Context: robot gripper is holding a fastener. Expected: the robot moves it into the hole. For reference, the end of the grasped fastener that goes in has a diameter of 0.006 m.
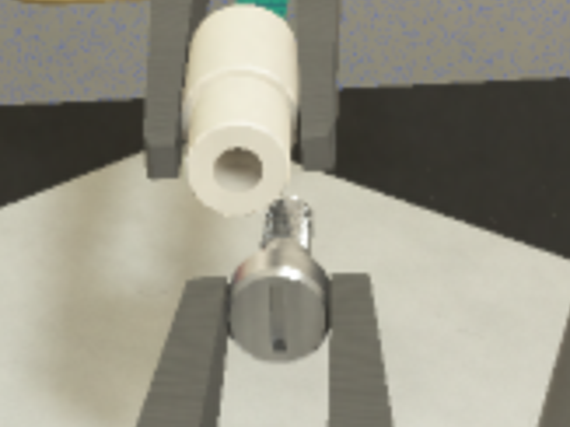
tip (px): (289, 217)
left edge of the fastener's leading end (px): (265, 216)
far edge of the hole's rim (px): (237, 192)
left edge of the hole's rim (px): (212, 170)
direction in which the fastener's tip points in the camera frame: [0.01, -0.22, 0.97]
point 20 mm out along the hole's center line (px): (233, 256)
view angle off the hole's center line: 28°
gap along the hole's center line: 7.1 mm
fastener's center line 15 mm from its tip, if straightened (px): (291, 287)
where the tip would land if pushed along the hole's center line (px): (288, 188)

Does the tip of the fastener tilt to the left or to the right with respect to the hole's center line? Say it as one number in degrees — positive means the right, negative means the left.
4

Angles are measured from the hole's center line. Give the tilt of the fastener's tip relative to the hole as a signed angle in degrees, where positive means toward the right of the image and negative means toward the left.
+4°

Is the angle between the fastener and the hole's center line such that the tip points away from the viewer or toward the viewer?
away

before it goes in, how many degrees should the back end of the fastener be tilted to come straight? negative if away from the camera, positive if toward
-3°

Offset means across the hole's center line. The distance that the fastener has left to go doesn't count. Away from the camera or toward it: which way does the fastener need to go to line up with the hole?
toward

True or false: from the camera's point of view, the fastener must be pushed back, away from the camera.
False

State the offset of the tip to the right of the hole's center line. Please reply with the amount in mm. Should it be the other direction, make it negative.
6.5

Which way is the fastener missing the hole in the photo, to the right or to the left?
It's missing it to the right.
